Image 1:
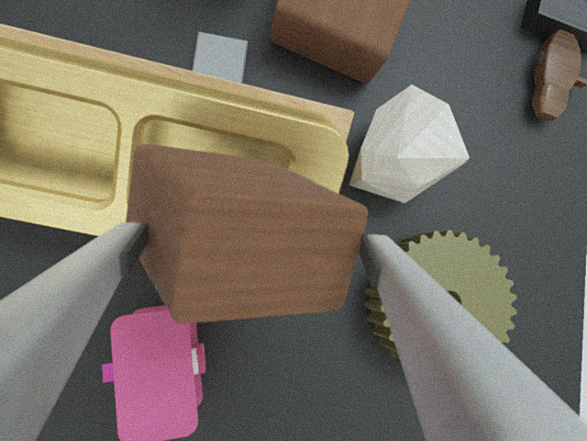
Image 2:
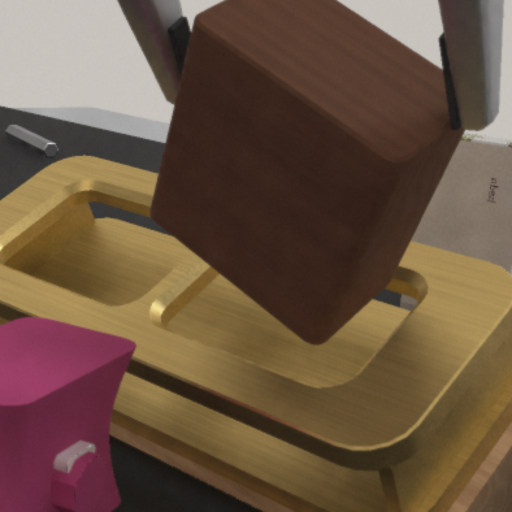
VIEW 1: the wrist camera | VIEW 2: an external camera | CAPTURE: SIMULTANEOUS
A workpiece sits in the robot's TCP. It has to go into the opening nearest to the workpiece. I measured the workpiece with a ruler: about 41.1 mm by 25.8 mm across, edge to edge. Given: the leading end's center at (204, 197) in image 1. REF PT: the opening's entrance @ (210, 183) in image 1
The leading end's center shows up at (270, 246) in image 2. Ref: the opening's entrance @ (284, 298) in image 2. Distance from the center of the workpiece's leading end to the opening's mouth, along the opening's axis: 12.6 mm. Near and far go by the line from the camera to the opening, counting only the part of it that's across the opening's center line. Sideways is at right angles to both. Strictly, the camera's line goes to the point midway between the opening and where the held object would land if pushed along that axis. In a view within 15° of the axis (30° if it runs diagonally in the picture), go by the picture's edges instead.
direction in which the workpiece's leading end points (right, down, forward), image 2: [-0.22, 0.68, 0.70]
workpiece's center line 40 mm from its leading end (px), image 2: (329, 81)
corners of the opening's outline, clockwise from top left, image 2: (147, 314), (242, 227), (428, 281), (336, 387)
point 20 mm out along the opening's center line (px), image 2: (261, 214)
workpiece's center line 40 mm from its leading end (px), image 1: (268, 251)
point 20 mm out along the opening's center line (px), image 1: (200, 206)
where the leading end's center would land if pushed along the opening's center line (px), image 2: (284, 298)
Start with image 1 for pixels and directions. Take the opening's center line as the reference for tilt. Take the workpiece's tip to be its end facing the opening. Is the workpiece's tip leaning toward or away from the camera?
It's leaning away from the camera.
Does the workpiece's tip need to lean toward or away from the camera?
It needs to lean toward the camera.
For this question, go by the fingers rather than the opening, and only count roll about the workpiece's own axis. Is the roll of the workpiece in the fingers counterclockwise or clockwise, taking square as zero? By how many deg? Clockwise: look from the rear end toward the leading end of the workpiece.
clockwise, 10 degrees
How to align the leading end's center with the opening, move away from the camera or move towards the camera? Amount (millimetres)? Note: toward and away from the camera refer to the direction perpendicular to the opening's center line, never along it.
0.0 mm
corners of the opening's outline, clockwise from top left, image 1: (140, 117), (294, 152), (272, 241), (130, 212)
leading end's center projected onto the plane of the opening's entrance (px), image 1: (210, 183)
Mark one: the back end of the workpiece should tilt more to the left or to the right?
left
